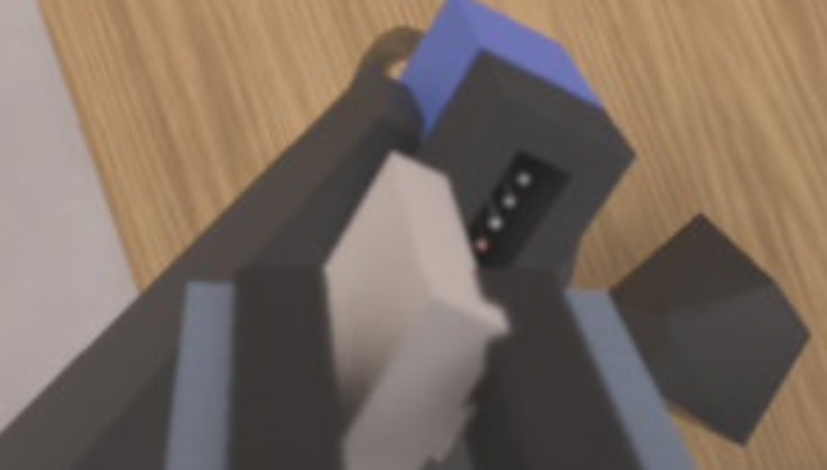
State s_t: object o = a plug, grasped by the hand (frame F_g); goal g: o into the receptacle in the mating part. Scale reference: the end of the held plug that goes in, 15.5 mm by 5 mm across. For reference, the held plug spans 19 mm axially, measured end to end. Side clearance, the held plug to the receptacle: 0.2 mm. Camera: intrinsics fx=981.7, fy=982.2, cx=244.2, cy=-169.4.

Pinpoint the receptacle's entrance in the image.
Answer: x=499, y=233

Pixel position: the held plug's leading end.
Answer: x=374, y=237

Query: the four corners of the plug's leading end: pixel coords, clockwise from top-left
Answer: x=391, y=150, x=445, y=175, x=358, y=320, x=306, y=297

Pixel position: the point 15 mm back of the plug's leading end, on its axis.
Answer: x=398, y=368

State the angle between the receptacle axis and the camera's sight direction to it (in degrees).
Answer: 36°

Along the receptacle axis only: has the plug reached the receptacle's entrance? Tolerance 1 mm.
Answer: no

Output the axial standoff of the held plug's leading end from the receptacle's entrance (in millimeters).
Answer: 4.4 mm

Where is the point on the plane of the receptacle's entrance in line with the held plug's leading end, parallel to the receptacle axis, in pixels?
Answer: x=369, y=206

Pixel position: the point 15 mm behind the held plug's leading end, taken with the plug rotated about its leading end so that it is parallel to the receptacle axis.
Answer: x=397, y=370

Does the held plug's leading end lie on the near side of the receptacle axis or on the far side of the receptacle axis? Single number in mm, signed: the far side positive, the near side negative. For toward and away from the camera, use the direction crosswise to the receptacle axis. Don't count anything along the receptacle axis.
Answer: -5.6

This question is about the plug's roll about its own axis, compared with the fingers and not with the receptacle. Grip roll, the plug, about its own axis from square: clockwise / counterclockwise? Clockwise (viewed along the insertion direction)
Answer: clockwise
